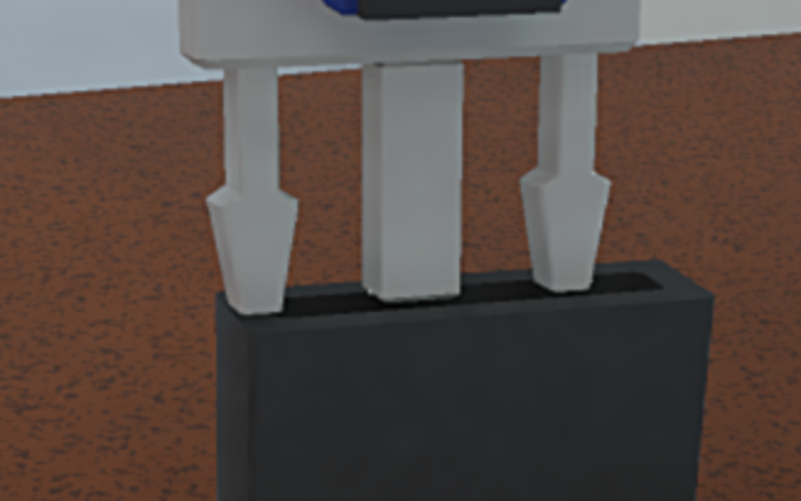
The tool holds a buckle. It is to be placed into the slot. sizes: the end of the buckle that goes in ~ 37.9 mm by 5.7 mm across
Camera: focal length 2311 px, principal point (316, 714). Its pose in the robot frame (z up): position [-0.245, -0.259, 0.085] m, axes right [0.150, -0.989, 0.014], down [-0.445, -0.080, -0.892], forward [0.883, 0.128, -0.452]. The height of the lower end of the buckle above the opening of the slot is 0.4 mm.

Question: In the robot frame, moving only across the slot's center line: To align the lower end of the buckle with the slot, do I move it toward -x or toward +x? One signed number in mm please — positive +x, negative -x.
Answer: 2.6

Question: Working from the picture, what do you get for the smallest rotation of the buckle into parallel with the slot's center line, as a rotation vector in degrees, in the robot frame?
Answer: [2, -4, 0]

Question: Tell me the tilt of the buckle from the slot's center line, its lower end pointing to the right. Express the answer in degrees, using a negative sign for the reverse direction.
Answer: 1.5

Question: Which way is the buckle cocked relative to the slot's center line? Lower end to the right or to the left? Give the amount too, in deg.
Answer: Right, 1.5°

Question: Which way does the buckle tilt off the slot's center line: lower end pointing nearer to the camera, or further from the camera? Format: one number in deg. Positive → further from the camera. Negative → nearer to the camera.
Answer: -4.3

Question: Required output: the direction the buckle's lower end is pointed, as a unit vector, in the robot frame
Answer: [-0.07, -0.03, -1.00]

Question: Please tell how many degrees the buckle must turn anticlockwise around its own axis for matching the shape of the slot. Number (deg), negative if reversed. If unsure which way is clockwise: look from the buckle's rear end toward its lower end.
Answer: 0.0

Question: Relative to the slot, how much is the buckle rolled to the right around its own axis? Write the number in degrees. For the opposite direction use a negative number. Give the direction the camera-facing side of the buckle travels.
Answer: 0.0

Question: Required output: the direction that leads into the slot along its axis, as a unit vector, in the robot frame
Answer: [0.00, 0.00, -1.00]

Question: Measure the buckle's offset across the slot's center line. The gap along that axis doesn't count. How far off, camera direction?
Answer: 2.1 mm too close to the camera.
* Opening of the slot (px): (466, 294)
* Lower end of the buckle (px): (410, 295)
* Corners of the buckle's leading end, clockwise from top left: (226, 301), (568, 276), (591, 288), (242, 314)
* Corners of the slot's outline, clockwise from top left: (260, 299), (640, 271), (667, 289), (278, 319)
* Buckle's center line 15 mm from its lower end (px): (412, 131)
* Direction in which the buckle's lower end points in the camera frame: [0.01, 0.92, 0.38]
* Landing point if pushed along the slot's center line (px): (410, 299)
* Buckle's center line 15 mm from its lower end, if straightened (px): (416, 133)
